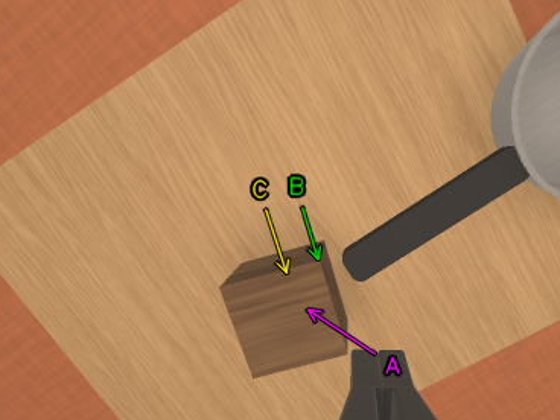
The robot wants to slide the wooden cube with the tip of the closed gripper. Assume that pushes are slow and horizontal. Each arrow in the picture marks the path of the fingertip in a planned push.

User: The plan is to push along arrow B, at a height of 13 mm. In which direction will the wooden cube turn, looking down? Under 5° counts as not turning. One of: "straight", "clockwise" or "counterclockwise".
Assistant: clockwise
